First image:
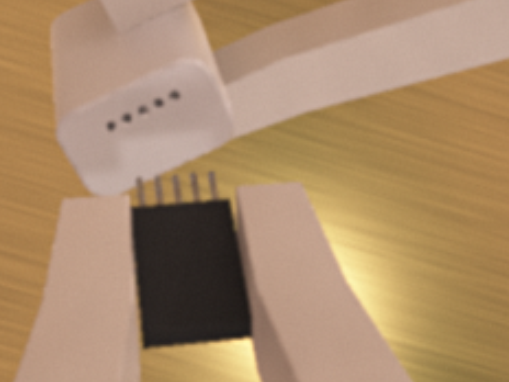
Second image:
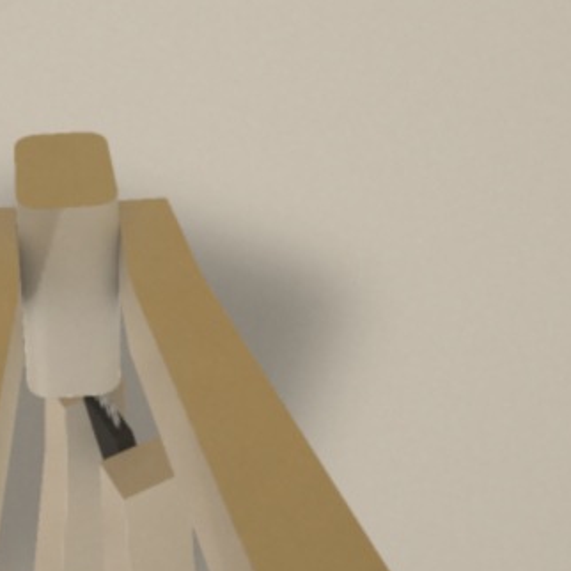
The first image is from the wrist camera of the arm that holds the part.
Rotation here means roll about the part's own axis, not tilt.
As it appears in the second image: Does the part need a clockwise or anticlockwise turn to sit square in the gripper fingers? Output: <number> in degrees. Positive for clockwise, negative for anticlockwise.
1
